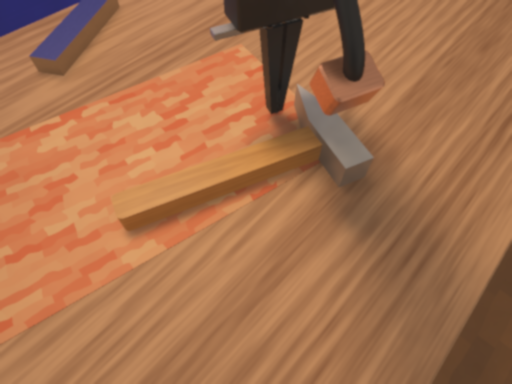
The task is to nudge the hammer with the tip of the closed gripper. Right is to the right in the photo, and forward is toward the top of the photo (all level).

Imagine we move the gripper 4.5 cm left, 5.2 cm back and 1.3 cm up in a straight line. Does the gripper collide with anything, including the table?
No
